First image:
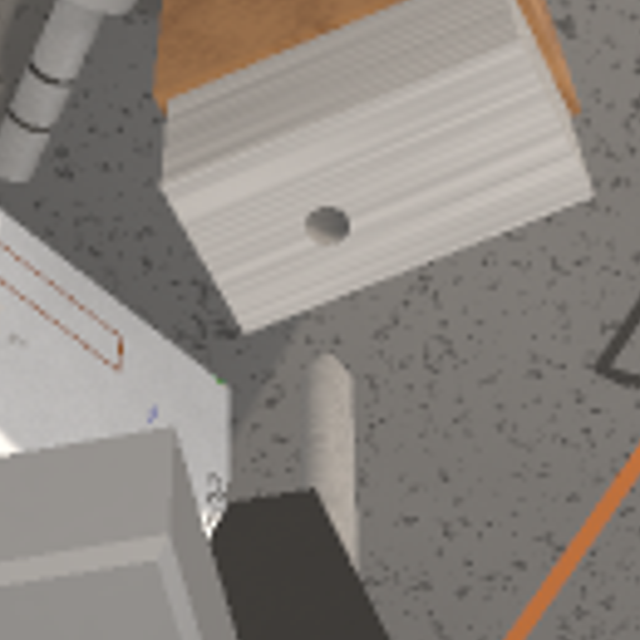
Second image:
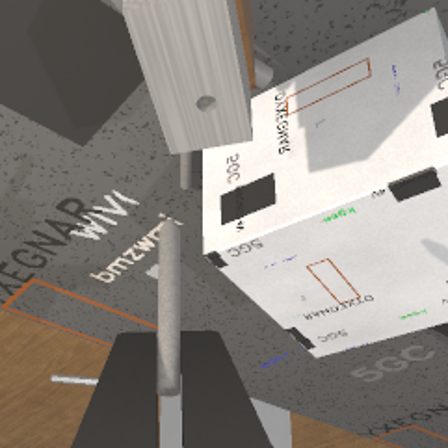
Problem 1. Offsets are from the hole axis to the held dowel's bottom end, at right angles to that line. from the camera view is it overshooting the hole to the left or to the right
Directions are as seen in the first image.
to the left

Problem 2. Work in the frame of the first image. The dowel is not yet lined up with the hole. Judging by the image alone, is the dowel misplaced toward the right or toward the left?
Toward the left

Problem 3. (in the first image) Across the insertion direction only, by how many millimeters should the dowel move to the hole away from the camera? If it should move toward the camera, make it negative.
+7.3 mm

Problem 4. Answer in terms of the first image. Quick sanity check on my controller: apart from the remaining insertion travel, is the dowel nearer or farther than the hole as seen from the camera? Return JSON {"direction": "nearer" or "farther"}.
{"direction": "nearer"}
